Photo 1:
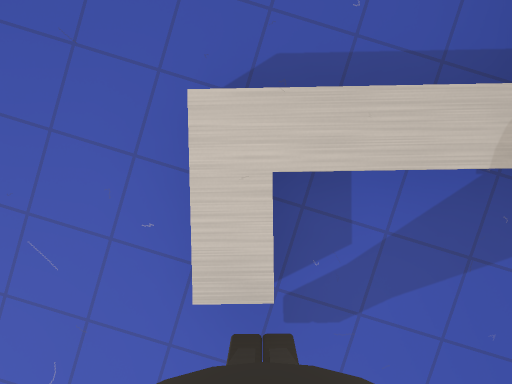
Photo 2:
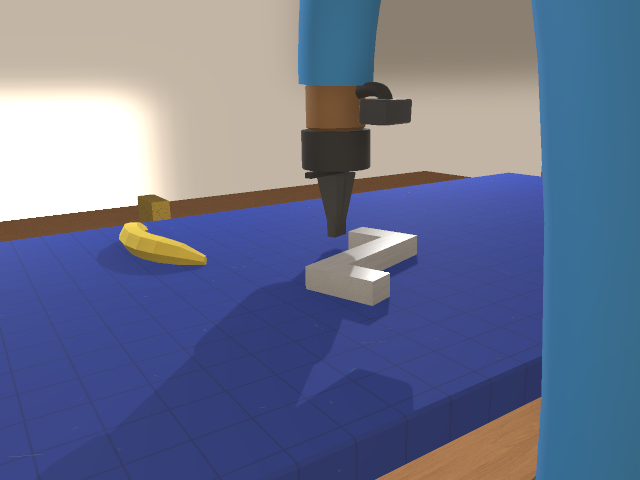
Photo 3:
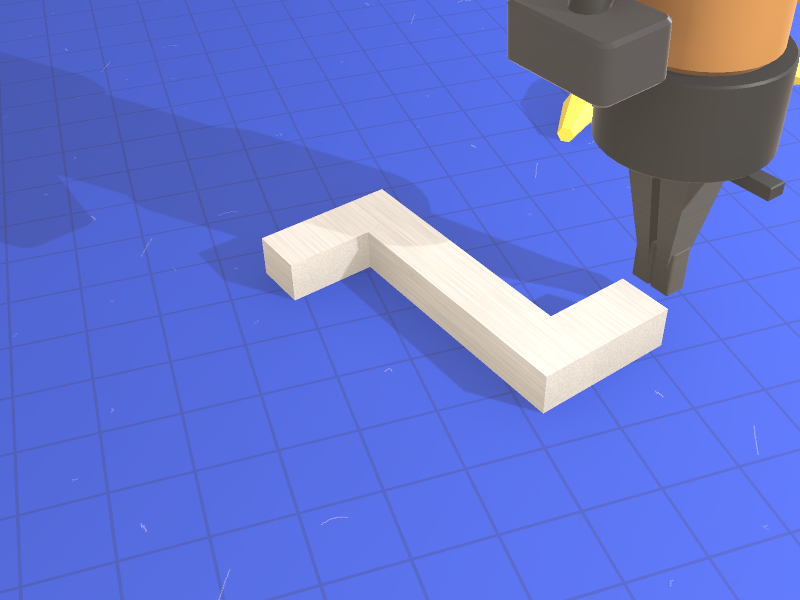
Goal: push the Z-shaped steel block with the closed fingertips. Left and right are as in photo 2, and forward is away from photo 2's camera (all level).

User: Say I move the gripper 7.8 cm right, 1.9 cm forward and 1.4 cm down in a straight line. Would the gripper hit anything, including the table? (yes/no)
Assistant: yes
